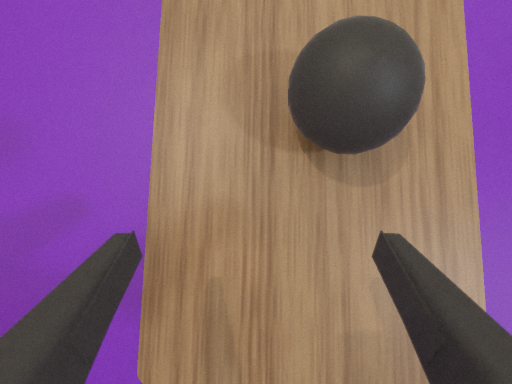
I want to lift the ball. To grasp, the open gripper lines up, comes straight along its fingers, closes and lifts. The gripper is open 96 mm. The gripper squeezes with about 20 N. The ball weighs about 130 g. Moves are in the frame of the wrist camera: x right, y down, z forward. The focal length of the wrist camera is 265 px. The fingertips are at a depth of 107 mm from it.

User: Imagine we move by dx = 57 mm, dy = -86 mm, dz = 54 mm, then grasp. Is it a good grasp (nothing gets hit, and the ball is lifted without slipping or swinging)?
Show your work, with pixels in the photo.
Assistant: Open fingertips: (271, 84) and (429, 84)
Their height above the table: 32 mm
Way in: clear.
The fingers overlap it by 45 mm from their tips.
Width at the pads: 73 mm
Once gripped, the pads press on it head-on.
Weight: about 130 g
Center of mass: (350, 90)
The pads can hold that.
Answer: Yes

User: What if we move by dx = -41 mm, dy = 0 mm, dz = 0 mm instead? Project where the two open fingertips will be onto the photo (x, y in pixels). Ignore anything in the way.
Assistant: (38, 243) and (275, 243)

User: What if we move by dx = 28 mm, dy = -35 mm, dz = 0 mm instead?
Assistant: (207, 157) and (445, 157)
